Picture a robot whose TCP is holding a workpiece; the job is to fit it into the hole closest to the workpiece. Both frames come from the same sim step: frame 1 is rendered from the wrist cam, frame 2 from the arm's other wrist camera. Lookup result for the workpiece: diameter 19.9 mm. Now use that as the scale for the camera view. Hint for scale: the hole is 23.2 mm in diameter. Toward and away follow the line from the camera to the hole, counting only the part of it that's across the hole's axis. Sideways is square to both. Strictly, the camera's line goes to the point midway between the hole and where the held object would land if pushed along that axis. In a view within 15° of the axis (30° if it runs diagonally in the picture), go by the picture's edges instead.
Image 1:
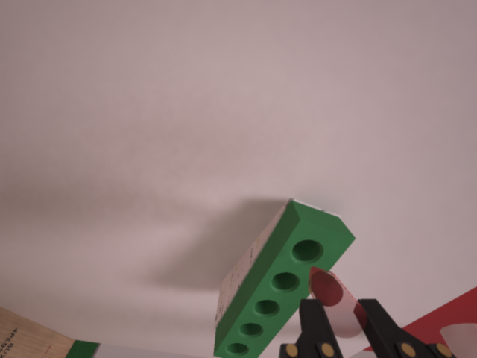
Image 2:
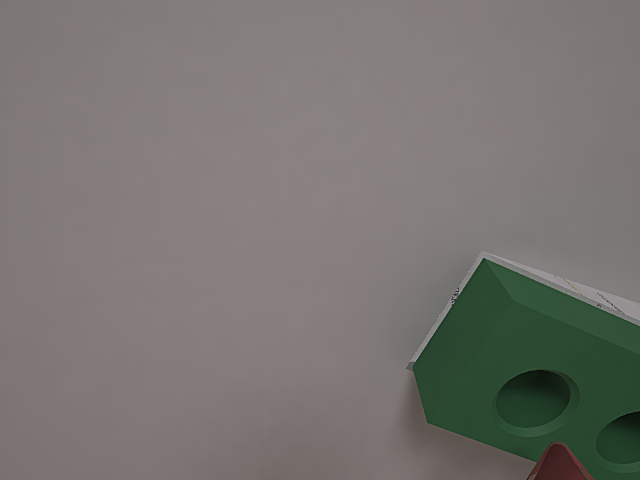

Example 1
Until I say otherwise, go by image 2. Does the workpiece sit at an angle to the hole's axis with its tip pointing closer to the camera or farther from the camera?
Farther
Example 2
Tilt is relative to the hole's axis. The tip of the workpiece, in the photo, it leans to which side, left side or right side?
right
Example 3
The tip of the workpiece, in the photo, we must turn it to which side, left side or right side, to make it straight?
left
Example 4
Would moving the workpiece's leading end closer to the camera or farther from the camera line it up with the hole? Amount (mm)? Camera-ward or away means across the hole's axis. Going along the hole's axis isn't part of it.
0 mm
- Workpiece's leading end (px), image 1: (313,269)
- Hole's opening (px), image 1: (306,252)
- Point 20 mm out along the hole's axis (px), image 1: (315,273)
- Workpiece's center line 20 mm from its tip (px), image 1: (324,287)
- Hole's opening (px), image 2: (535,404)
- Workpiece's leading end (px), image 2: (557,447)
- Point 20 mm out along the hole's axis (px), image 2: (564,455)
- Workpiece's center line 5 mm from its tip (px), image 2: (559,461)
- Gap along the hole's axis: 17 mm
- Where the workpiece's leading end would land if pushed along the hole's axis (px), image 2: (534,405)
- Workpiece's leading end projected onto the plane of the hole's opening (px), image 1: (306,252)
